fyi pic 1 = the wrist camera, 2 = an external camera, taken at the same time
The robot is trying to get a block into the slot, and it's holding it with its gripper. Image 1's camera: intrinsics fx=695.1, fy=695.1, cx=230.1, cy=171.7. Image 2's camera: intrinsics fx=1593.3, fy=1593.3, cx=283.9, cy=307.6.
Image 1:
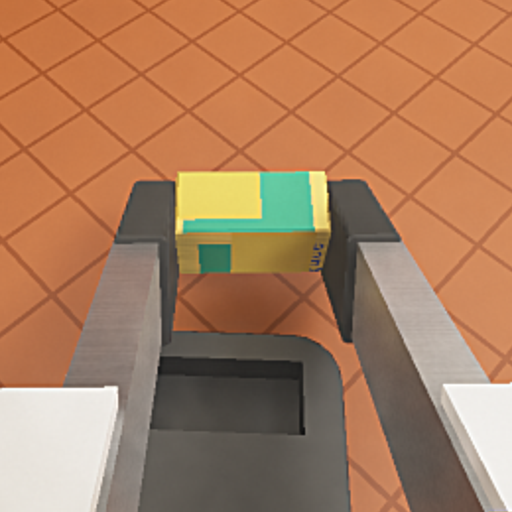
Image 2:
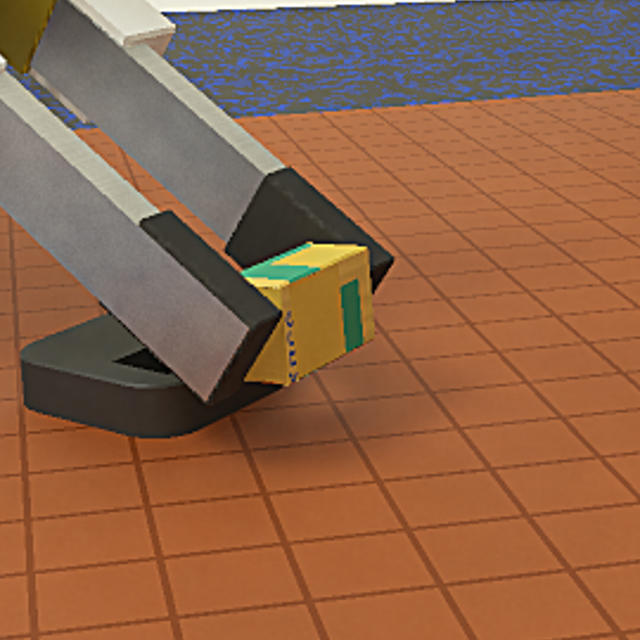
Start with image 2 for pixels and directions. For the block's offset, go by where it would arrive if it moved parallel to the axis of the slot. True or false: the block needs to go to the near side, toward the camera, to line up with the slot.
False
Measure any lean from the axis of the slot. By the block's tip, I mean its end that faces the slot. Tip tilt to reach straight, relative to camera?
3° away from the camera.
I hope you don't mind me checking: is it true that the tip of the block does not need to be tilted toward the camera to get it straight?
Yes
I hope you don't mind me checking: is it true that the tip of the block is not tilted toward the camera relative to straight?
No
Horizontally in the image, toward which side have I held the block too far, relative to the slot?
The right.
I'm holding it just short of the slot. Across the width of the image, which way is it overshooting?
To the right.
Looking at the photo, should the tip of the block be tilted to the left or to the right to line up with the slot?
To the left.
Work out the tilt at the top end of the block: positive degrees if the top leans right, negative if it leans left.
-3°
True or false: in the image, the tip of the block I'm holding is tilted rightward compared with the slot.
True
